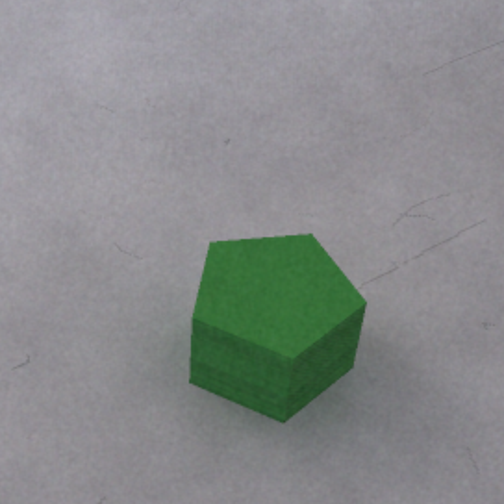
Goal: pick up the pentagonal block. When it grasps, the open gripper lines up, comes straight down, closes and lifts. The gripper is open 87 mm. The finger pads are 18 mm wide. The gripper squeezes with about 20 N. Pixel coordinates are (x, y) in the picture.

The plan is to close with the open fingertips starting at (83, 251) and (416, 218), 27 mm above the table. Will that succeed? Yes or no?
No
